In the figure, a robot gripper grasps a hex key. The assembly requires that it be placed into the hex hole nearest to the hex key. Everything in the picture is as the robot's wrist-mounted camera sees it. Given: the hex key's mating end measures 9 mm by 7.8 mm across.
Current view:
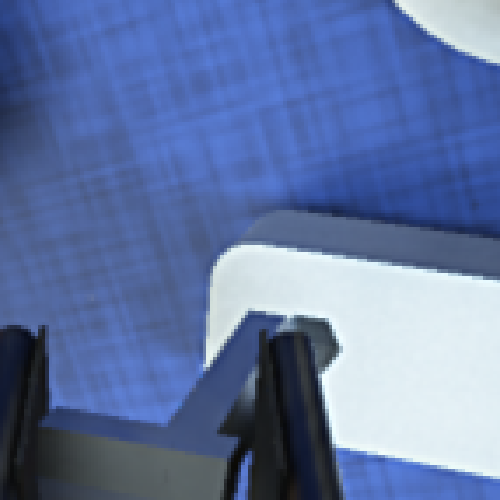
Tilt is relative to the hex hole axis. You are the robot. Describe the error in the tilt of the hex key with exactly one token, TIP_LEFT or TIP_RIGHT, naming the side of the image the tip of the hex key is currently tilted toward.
TIP_LEFT

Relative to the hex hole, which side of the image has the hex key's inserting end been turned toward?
Left

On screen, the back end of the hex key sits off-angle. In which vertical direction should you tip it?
Down

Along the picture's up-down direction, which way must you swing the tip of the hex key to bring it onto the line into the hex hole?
Upward

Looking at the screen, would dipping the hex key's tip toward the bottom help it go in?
No

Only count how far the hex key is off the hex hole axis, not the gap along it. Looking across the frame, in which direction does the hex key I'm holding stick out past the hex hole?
To the left.

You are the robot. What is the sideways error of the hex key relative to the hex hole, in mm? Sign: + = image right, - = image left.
-1.4 mm

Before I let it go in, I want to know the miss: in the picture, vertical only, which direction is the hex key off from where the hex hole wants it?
Up

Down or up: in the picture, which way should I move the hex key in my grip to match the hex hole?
down

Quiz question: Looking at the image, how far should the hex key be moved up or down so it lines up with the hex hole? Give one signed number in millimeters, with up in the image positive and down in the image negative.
-7.5 mm
